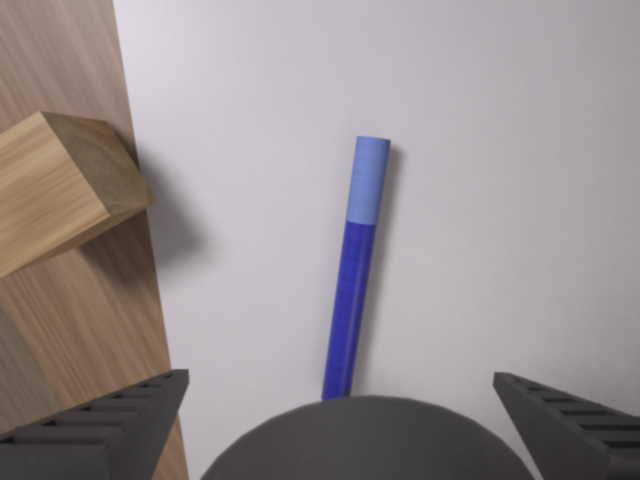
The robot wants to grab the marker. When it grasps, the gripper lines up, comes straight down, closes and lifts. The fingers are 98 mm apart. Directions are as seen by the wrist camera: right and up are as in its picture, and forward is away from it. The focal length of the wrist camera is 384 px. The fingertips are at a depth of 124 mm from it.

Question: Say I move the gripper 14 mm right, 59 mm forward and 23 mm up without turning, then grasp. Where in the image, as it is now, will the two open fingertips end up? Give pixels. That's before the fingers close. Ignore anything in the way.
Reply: [262, 283] and [467, 286]

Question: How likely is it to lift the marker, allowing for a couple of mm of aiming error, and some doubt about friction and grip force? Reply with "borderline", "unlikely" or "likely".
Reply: unlikely

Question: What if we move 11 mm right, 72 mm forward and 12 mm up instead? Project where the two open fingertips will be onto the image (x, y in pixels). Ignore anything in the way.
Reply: [258, 302] and [450, 304]

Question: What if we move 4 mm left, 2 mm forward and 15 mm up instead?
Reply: [178, 326] and [478, 330]

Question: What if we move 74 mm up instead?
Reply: [189, 144] and [493, 150]

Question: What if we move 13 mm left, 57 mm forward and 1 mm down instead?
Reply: [202, 334] and [410, 336]

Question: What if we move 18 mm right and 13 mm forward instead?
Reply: [251, 362] and [526, 365]

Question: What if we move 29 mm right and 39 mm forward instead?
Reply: [290, 343] and [521, 345]

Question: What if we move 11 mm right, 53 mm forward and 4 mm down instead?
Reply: [253, 343] and [465, 345]
